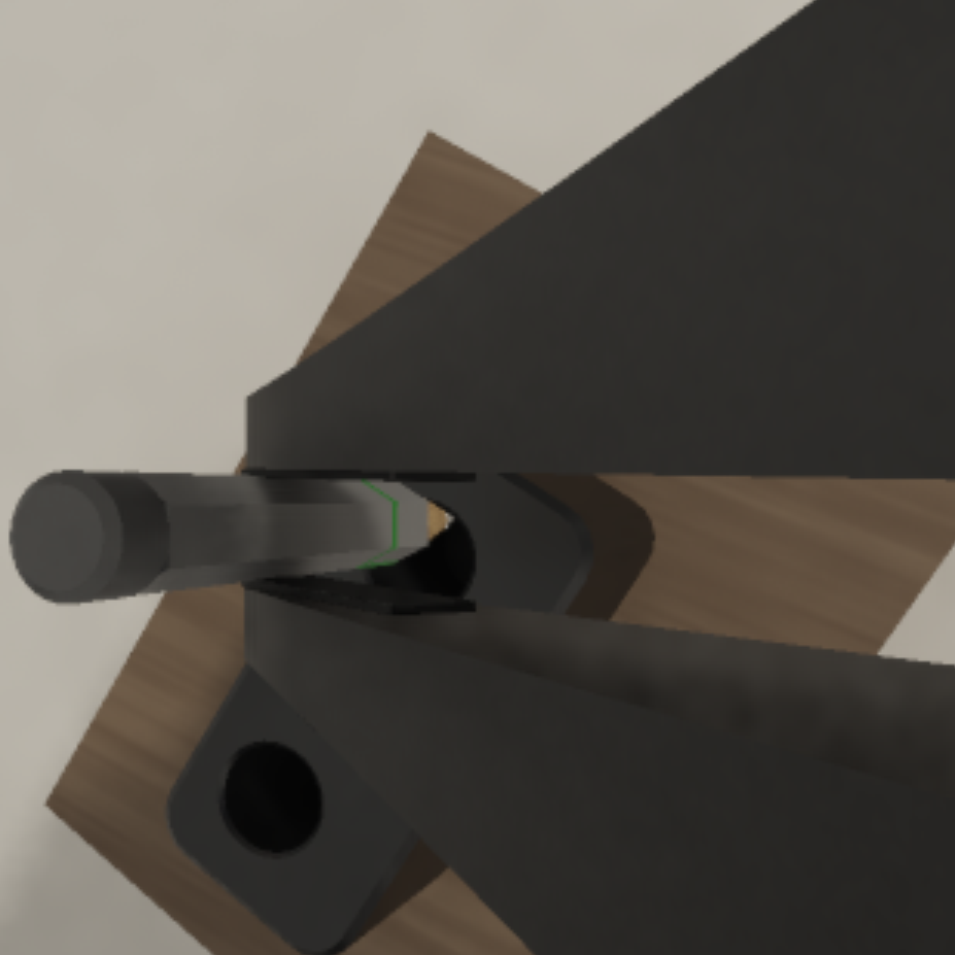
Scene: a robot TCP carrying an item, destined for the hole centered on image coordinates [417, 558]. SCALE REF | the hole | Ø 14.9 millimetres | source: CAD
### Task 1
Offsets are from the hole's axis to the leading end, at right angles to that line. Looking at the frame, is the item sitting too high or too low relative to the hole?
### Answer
Too high

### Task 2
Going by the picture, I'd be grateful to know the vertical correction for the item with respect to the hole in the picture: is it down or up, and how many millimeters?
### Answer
Down, 4.5 mm

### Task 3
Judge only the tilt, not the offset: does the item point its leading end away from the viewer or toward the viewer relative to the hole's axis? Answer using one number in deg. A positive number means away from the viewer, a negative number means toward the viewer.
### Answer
0

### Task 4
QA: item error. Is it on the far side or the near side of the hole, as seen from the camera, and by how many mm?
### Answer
Near side, 8.2 mm

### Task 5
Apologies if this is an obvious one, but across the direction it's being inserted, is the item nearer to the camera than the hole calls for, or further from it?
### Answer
nearer

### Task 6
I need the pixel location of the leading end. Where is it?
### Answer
[449, 519]

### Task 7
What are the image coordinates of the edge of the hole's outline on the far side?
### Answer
[366, 564]

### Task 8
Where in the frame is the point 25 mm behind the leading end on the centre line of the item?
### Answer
[378, 522]

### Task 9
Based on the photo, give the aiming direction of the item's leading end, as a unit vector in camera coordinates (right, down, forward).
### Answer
[0.44, 0.04, 0.89]

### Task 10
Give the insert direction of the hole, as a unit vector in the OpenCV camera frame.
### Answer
[0.44, 0.03, 0.90]

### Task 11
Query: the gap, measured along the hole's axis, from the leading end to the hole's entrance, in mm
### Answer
9.2

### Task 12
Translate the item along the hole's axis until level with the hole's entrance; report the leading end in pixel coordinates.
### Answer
[470, 516]

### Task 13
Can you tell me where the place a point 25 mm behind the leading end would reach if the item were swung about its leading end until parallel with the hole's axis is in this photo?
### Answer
[378, 526]
